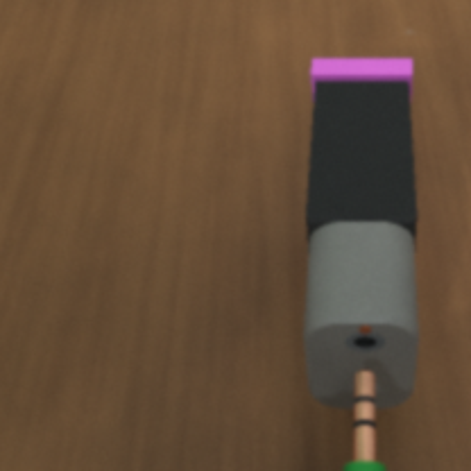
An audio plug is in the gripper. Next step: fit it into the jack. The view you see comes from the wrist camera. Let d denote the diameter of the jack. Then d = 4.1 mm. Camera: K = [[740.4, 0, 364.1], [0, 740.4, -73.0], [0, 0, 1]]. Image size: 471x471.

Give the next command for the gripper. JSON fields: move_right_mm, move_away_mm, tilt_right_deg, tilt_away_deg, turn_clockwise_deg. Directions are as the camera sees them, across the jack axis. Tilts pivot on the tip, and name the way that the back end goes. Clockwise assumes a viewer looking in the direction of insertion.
{"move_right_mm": 0.1, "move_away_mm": -4.0, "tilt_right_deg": 0, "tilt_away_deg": 0, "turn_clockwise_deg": 0}
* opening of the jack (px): (365, 342)
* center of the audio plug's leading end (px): (364, 372)
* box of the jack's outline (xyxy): [353, 336, 377, 347]
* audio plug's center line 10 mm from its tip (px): (364, 439)
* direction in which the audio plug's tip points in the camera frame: [0.00, -0.59, 0.81]
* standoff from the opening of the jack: 3.2 mm
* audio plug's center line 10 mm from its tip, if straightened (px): (364, 439)
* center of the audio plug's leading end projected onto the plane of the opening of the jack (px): (364, 353)
